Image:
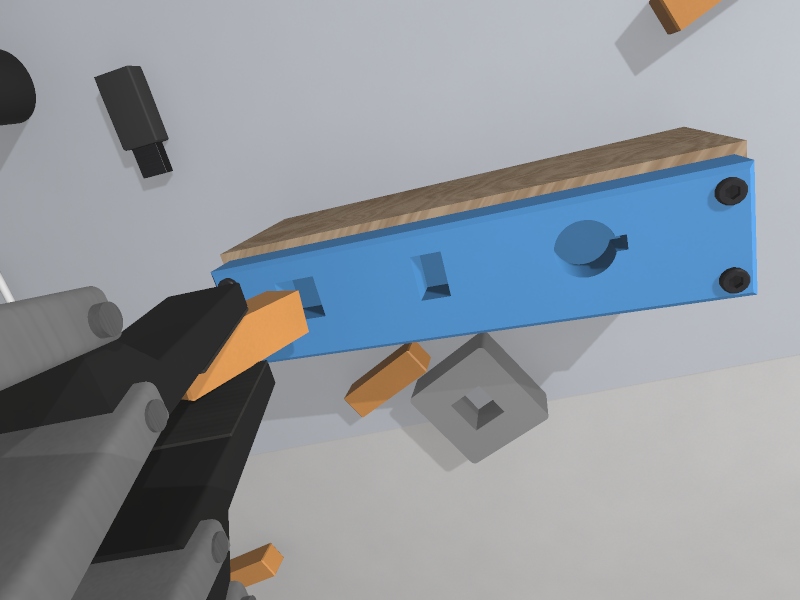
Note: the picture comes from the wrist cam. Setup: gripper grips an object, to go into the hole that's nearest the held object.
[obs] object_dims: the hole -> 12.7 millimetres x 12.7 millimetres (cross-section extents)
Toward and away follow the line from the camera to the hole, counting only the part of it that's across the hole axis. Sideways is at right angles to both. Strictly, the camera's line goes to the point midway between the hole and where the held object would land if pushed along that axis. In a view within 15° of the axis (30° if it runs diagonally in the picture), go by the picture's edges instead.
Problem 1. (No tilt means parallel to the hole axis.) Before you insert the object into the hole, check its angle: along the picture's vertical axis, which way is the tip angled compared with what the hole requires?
Down

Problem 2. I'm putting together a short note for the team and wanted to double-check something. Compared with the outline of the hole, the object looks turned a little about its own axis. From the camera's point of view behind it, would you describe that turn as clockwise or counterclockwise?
Clockwise

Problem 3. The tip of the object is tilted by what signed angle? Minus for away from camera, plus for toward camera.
+12.4°

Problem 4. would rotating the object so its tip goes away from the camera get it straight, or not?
yes
